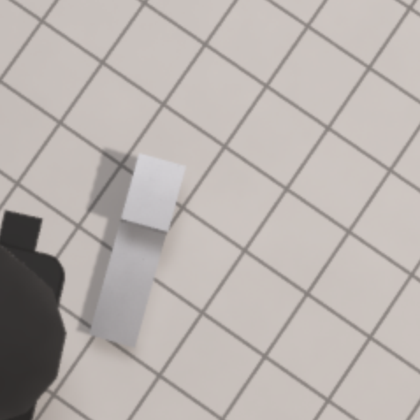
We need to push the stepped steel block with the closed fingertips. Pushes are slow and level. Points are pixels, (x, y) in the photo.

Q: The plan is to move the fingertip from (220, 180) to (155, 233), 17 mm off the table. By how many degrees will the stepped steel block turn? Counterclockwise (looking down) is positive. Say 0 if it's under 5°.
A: 0
